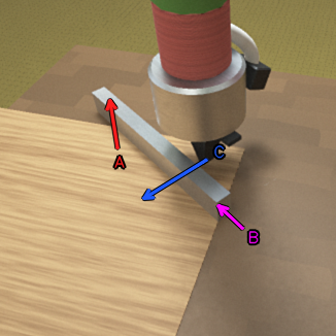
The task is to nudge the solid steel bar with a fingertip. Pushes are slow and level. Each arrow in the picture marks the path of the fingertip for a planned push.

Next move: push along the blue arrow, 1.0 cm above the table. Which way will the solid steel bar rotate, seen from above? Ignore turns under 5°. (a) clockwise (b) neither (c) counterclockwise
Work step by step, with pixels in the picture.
The push goes from (206, 159) to (144, 198).
In the picture, it goes mostly left.
The center of mass is at (154, 146).
The push's line passes below the center of mass.
Pushing left, below the center of mass, turns it clockwise.
Answer: a
